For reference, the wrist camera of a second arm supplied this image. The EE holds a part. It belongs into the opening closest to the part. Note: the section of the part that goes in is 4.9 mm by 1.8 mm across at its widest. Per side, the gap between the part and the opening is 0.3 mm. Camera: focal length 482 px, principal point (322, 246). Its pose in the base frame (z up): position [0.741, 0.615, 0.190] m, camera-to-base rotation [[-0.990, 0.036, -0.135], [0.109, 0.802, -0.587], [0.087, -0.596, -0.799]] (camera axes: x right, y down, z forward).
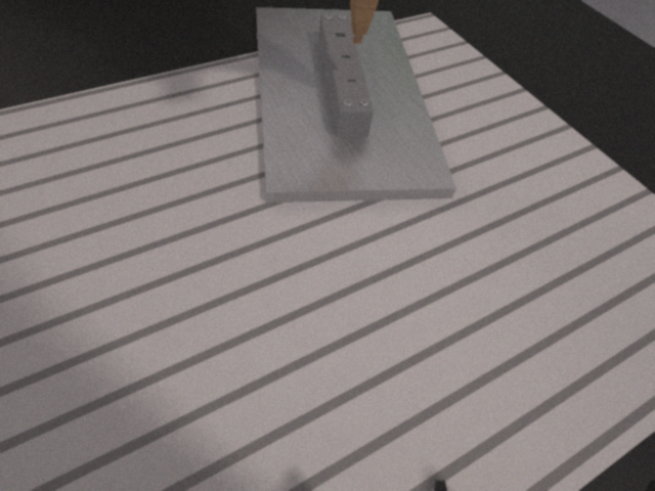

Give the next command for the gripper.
It's lined up and straight, so guide it straight in.
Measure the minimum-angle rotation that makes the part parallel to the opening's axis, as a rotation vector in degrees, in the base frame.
[0, 0, 0]
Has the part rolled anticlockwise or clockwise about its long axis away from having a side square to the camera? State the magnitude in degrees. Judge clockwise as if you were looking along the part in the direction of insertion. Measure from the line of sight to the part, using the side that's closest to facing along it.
Can't tell exactly from this view: somewhere between 14° clockwise and 34° anticlockwise. A closer look or another angle would help.
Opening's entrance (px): (351, 80)
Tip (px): (357, 43)
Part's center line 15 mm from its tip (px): (361, 15)
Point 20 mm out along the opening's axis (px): (356, 48)
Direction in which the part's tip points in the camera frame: [-0.09, 0.60, 0.80]
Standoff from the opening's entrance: 23 mm
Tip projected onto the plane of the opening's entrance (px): (351, 80)
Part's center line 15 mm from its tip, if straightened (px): (361, 15)
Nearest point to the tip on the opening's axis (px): (357, 43)
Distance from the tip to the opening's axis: 0 mm
